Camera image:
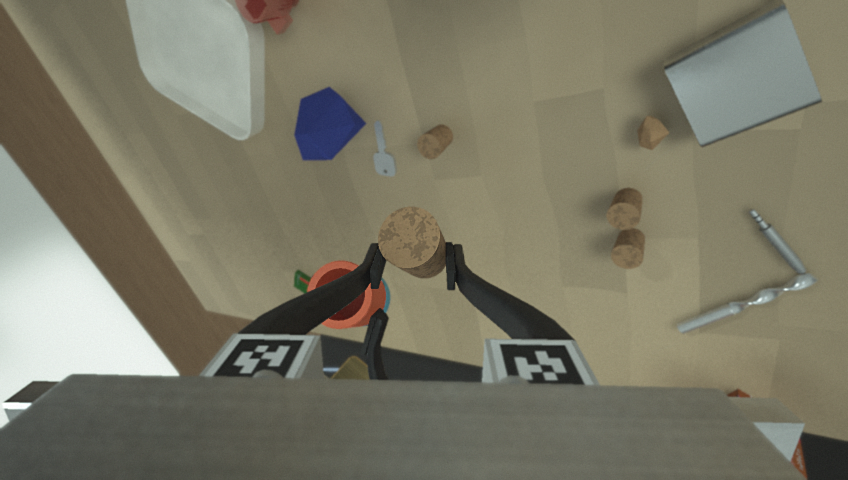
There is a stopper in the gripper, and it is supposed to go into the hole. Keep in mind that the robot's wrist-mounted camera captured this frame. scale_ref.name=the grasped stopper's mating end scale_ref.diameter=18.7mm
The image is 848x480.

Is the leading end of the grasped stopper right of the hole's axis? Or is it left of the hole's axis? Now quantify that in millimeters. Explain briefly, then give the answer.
Leading end at (425, 255), hole at (339, 294)
Gap along the axis ≈ 1.5 mm
Pushed straight in, it lands at (425, 255)
Its miss has a component of 85.7 px right
Scale that way ≈ 2.68 px/mm
Offset = 85.7 / 2.68 = 32.0 mm
Answer: right, 32.0 mm
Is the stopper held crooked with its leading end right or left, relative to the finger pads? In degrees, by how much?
right, 11°
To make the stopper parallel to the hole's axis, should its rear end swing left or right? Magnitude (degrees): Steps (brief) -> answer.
Leading end at (425, 255)
20 mm back along its center line: (411, 240)
If it were straight, that would be at (418, 246)
The difference has a component of 7.4 px left
At about 3.14 px/mm, that's 7.4 / 3.14 = 2.4 mm
Its rear end leans asin(2.4 / 20) = 7° that way, so its leading end points right
Answer: right, 7°
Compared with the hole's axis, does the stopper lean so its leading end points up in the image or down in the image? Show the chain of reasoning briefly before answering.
Leading end at (425, 255)
20 mm back along its center line: (411, 240)
If it were straight, that would be at (418, 246)
The difference has a component of 6.3 px up in the image
At about 3.12 px/mm, that's 6.3 / 3.12 = 2.0 mm
Its rear end leans asin(2.0 / 20) = 6° that way, so its leading end points down in the image
Answer: down
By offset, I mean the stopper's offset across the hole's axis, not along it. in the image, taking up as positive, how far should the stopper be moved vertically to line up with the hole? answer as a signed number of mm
-13.8 mm
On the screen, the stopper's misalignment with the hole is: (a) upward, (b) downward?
(a) upward
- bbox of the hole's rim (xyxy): [314, 268, 364, 320]
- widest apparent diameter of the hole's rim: 53 px
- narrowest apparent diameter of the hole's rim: 50 px
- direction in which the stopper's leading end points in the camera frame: [0.23, 0.26, 0.94]
